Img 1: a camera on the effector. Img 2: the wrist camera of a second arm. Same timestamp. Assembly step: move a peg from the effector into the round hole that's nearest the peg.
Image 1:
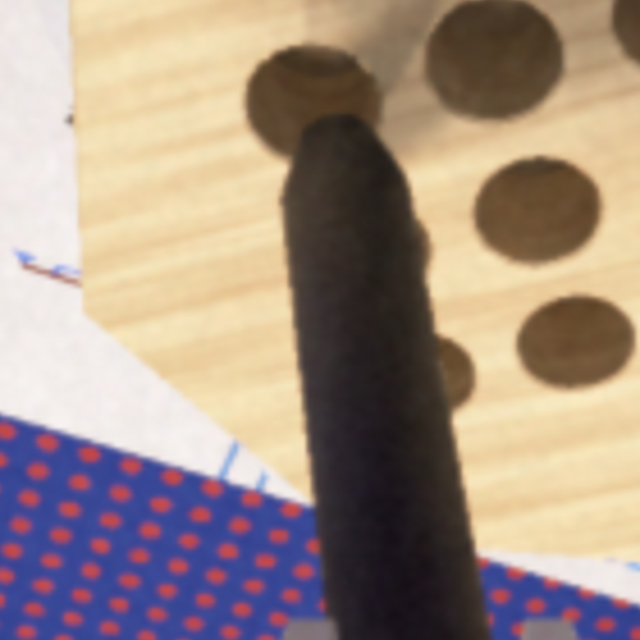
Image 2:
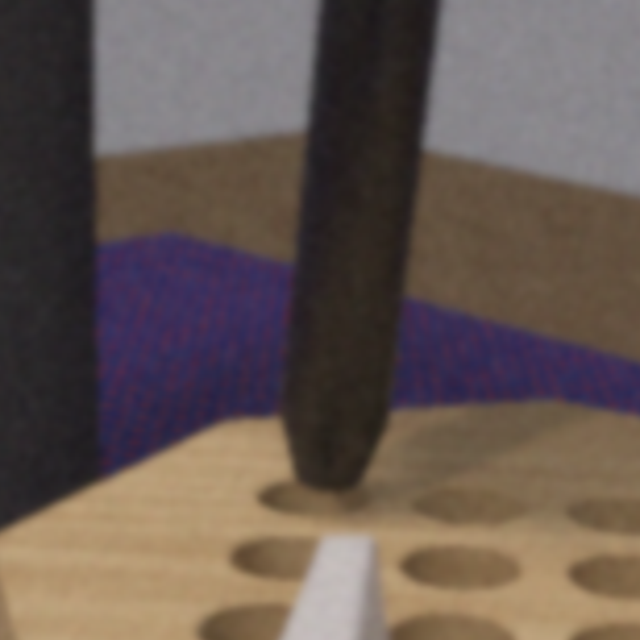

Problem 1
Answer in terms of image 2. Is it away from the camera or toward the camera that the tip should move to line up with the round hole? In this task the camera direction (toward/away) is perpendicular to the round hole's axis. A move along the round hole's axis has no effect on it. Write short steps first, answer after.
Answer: Image 2: tip at x=327, y=476, round hole at x=314, y=494
Image 1: tip at x=338, y=147, round hole at x=312, y=107
Let g be the gap along the axis, d the offset away from image 2's camera, and s the offset to the right in image 2
s ≈ 1.4 mm
In image 2 it looks 2.2 mm out along the axis: 0.93 g + 0.36 d = 2.2
In image 1 it looks 3.4 mm out along the axis: 0.54 g - 0.73 d - 0.42 s = 3.4
Solving: g = 3.5 mm, d = -2.9 mm
Answer: Away
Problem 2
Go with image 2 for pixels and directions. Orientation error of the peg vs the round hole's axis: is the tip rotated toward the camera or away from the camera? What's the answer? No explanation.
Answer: Away
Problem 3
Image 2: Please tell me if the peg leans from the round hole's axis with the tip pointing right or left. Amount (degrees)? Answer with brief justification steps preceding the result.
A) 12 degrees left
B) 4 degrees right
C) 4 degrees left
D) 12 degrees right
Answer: Tip at x=327, y=476
50 mm back along its center line: x=375, y=44
If it were straight, that would be at x=337, y=27
The difference has a component of 38.1 px right
At about 9.84 px/mm, that's 38.1 / 9.84 = 3.9 mm
Its back end leans asin(3.9 / 50) = 4° that way, so its tip points left
Answer: C
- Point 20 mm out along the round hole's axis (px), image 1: x=301, y=233
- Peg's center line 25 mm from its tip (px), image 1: x=365, y=334
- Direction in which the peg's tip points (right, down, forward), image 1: [-0.13, -0.79, 0.60]
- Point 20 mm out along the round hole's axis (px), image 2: x=317, y=328
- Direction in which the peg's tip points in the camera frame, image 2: [-0.17, 0.88, 0.45]
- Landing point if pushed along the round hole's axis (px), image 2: x=327, y=504
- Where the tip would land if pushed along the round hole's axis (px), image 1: x=339, y=127
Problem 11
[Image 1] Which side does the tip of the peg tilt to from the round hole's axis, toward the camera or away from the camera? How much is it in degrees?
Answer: 5 degrees toward
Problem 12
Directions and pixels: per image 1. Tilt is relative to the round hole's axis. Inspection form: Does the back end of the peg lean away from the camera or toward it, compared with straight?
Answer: The back end leans 5° away from the camera.
